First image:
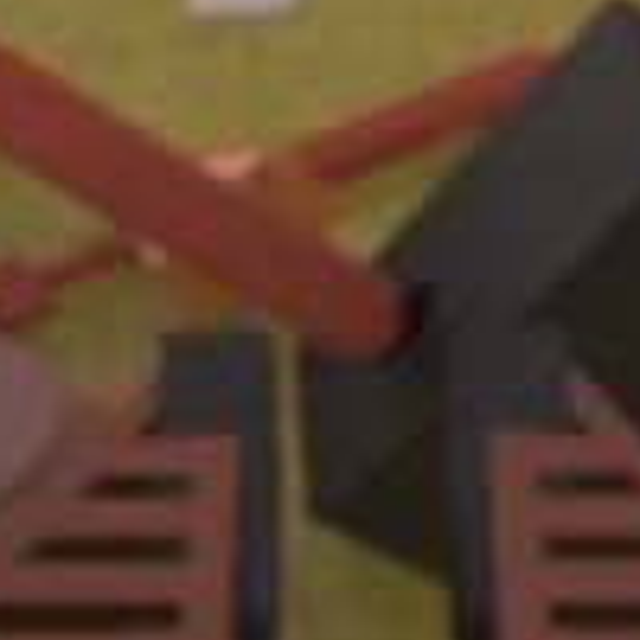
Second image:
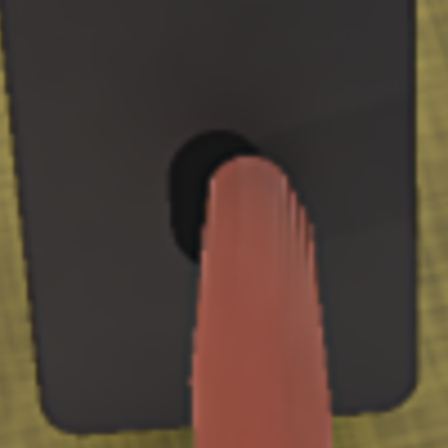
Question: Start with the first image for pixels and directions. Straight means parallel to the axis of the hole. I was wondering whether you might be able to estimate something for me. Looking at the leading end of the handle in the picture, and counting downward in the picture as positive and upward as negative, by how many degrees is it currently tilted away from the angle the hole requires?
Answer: +2.5°
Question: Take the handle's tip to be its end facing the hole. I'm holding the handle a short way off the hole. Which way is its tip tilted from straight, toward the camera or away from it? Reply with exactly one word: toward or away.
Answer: toward
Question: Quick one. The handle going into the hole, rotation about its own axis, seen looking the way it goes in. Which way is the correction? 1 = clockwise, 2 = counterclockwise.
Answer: 1
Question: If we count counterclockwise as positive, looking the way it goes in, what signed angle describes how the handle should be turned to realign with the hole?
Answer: -27.0°
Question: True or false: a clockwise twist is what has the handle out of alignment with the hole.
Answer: False
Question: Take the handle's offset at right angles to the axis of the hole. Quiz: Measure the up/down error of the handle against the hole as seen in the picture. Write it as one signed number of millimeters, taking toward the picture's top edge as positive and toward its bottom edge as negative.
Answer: -2.2 mm
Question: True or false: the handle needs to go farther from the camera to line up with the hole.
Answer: True
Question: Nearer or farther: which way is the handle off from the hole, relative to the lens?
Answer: Nearer
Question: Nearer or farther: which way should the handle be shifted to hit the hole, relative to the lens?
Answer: Farther
